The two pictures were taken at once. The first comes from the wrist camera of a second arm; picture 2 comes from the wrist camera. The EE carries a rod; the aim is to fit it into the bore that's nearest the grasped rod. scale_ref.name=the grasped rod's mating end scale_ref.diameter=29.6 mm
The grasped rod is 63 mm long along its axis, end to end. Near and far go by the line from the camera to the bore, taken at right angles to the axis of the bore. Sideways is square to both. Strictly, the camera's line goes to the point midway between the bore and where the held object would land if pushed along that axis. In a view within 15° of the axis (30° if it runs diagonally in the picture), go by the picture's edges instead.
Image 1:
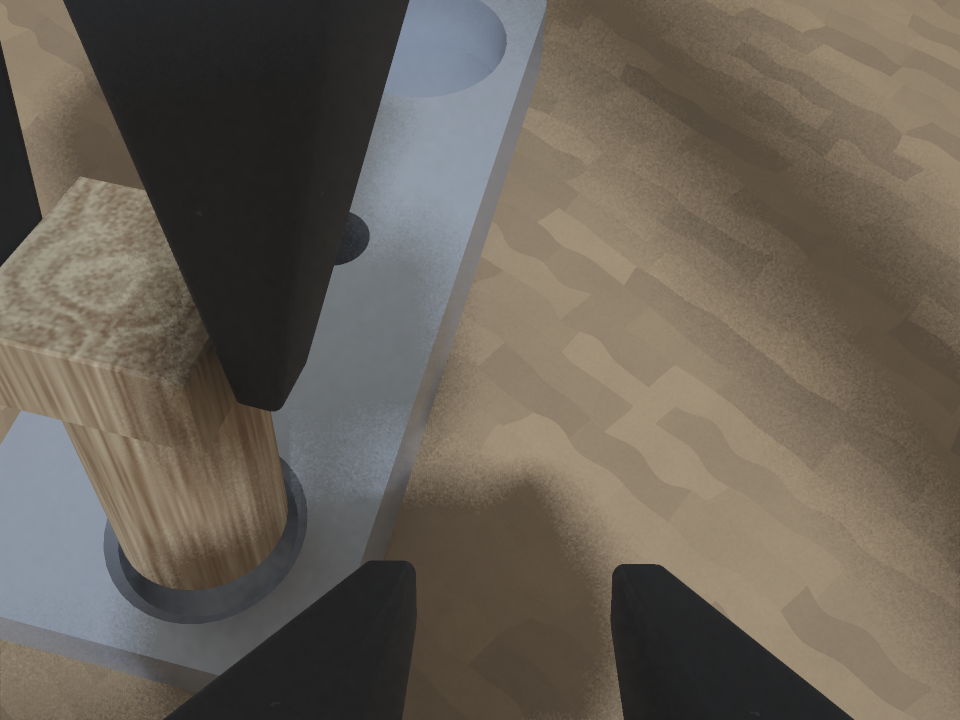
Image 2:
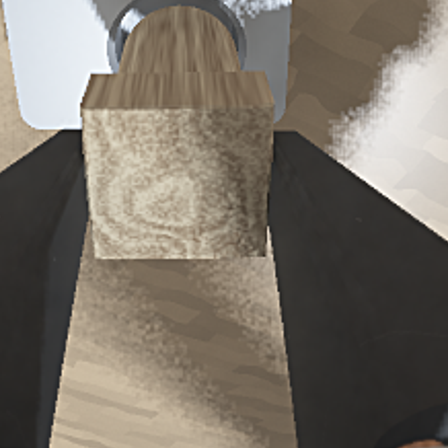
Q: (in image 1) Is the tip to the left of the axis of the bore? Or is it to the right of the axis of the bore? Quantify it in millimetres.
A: 0.3 mm right
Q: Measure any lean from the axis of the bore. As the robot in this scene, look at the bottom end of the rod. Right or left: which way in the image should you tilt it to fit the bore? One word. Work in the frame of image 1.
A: right
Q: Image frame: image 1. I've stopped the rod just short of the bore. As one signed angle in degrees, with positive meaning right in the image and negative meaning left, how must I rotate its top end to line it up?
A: -6°
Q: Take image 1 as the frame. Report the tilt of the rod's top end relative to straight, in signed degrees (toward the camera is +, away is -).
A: -5°
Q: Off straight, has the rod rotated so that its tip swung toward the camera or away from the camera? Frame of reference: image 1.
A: Toward the camera
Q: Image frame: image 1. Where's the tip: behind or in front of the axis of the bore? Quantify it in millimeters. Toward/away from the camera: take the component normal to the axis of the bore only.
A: 0.8 mm in front
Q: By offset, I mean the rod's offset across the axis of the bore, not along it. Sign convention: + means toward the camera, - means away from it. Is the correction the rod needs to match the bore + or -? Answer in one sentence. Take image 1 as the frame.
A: The correction is -.
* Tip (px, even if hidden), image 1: (206, 521)
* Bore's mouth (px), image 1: (206, 524)
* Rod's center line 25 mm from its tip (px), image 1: (180, 440)
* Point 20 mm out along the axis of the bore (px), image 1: (179, 477)
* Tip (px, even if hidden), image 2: (179, 57)
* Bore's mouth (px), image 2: (176, 51)
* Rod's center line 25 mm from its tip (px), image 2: (179, 97)
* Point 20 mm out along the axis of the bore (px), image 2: (176, 91)
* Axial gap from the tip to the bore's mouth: 2.9 mm
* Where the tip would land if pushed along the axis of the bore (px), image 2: (179, 52)
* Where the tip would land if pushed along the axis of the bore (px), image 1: (210, 527)
